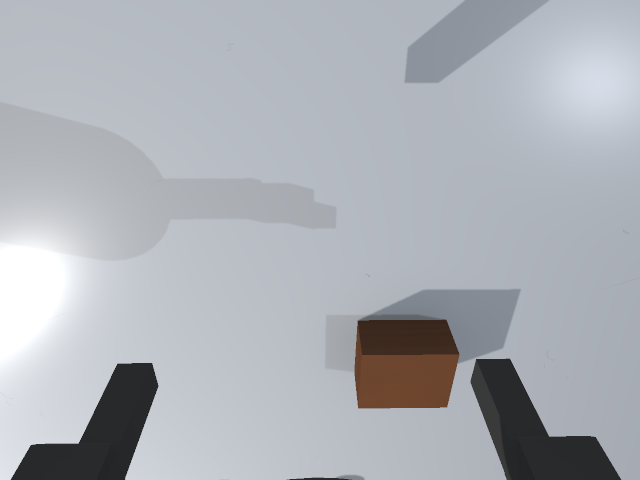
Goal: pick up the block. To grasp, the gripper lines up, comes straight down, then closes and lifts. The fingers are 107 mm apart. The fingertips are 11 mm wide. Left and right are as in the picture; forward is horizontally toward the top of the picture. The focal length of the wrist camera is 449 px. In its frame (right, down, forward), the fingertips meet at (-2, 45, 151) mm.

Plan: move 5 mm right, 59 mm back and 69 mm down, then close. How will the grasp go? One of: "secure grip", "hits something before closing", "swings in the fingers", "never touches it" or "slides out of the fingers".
hits something before closing

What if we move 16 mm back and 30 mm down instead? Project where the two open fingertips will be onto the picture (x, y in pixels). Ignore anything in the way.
(184, 344) and (443, 341)

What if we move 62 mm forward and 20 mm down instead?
(136, 180) and (488, 178)
